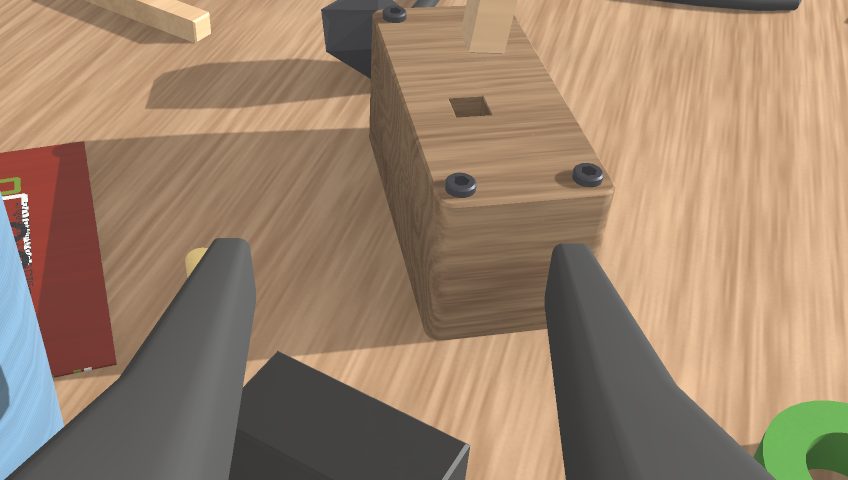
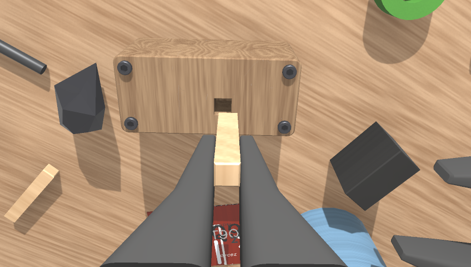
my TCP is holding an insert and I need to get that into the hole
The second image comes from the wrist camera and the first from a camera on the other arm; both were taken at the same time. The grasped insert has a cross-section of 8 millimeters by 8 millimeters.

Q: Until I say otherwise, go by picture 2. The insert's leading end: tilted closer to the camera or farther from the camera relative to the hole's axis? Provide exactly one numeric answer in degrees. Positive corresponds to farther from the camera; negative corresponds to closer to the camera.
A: 6
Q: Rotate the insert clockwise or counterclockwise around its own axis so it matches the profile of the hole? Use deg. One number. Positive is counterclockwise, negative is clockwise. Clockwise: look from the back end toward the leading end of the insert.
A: 0
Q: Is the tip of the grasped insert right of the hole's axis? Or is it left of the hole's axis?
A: right
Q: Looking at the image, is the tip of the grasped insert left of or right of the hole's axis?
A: right
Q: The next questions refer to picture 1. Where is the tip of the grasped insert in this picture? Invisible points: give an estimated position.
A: [481, 45]
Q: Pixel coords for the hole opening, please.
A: [469, 106]
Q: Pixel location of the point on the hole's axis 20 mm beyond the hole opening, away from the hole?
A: [478, 27]
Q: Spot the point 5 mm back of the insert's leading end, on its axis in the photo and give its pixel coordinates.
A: [486, 24]
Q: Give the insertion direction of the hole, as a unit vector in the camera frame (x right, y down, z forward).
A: [-0.06, 0.76, 0.65]
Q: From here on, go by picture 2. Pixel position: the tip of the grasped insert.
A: [227, 121]
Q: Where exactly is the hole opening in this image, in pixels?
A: [222, 106]
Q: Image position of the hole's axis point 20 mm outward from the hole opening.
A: [221, 124]
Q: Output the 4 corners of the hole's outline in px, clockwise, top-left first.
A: [214, 98], [231, 99], [231, 115], [214, 114]
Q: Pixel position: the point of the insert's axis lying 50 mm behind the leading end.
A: [227, 174]
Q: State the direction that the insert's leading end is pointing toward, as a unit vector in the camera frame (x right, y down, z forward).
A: [-0.01, -0.35, 0.94]
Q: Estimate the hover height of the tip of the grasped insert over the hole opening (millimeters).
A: 17.3 mm
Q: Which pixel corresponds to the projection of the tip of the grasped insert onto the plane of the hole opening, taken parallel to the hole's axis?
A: [228, 106]
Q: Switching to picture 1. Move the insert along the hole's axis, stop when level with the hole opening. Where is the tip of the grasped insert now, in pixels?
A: [474, 112]
